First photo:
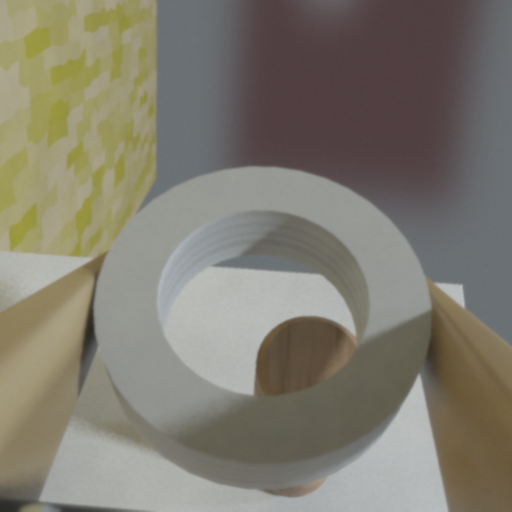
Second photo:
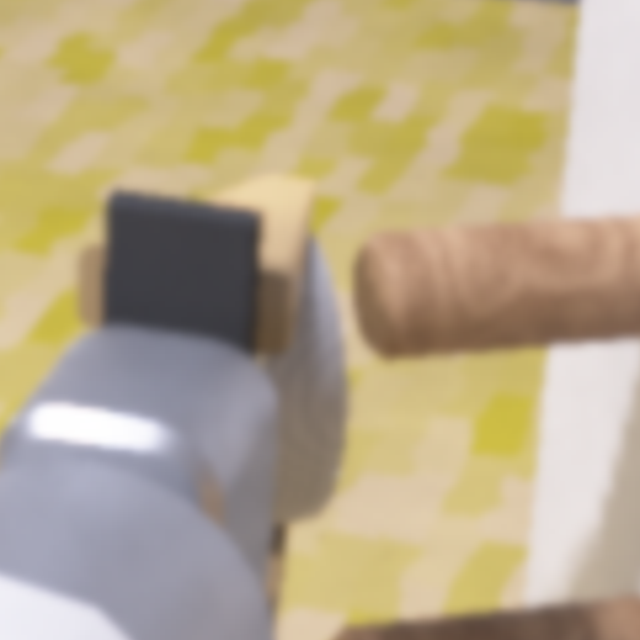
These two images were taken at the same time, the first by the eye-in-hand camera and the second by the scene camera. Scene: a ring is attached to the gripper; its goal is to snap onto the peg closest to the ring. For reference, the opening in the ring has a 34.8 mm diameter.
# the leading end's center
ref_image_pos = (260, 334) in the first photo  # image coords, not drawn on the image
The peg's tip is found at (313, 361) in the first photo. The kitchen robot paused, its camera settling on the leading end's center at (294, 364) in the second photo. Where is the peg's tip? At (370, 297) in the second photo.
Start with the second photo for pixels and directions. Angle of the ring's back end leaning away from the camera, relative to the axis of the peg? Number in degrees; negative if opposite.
0
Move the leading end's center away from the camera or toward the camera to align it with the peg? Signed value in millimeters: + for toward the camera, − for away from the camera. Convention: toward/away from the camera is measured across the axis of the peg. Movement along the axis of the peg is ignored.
3
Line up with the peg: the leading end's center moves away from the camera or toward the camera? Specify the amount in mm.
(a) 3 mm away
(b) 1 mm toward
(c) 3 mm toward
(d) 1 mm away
c
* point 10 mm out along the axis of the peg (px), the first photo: (318, 339)
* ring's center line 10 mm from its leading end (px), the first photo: (262, 308)
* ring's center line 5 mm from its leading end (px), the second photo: (266, 367)
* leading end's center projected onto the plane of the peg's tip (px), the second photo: (369, 358)
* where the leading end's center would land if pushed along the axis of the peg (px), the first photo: (258, 366)
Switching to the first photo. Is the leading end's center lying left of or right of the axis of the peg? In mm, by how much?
left, 11 mm
